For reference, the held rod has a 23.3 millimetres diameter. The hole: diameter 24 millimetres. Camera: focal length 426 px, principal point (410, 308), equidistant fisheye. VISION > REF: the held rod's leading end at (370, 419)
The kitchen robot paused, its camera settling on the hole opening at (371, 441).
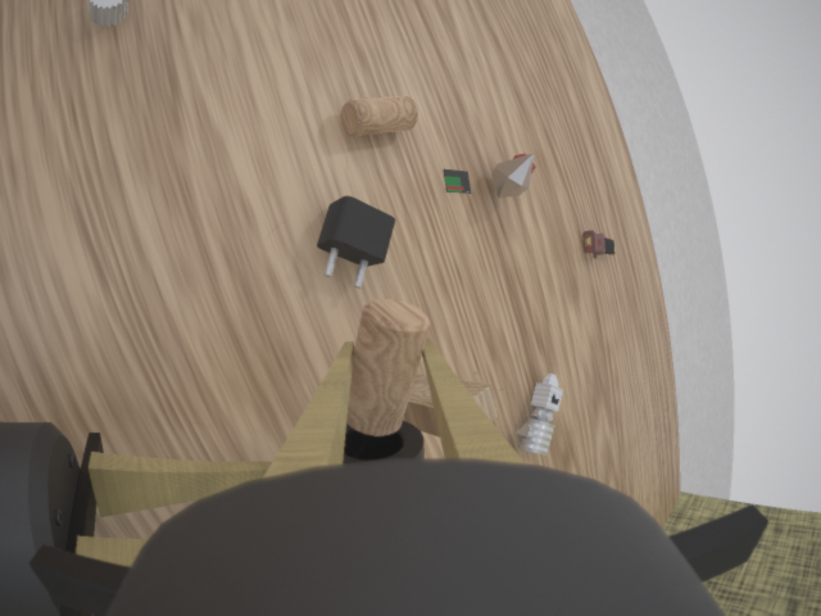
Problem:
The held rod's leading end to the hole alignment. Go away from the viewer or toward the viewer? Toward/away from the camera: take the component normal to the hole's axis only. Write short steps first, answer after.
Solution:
Tip at (370, 419), hole at (371, 441)
Gap along the axis ≈ 6.3 mm
Pushed straight in, it lands at (372, 433)
Its miss has a component of 7.2 px away from the viewer
Scale that way ≈ 1.33 px/mm
Offset = 7.2 / 1.33 = 5.4 mm
Answer: Toward
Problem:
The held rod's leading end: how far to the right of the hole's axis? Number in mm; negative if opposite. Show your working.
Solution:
Tip at (370, 419), hole at (371, 441)
Gap along the axis ≈ 6.3 mm
Pushed straight in, it lands at (372, 433)
Its miss has a component of 1.1 px to the right
Scale that way ≈ 2.6 px/mm
Offset = 1.1 / 2.6 = 0.4 mm
Answer: 0.4
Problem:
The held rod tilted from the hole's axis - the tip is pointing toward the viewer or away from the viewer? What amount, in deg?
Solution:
Away, 9°
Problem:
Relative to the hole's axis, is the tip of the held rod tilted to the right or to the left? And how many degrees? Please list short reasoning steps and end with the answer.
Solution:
Tip at (370, 419)
30 mm back along its center line: (387, 352)
If it were straight, that would be at (365, 346)
The difference has a component of 21.0 px to the right
At about 2.82 px/mm, that's 21.0 / 2.82 = 7.4 mm
Its back end leans asin(7.4 / 30) = 14° that way, so its tip points to the left
Answer: Left, 14°
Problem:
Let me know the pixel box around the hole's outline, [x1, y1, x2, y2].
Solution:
[340, 425, 403, 458]
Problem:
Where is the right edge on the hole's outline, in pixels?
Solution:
(403, 438)
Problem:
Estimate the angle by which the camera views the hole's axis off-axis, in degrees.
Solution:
58°
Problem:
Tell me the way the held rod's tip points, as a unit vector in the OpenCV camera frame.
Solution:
[-0.24, 0.91, 0.35]
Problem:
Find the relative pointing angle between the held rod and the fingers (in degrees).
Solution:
84°
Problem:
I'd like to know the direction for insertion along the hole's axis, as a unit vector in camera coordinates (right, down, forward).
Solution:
[0.03, 0.97, 0.24]
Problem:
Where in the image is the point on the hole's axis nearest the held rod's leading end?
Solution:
(370, 426)
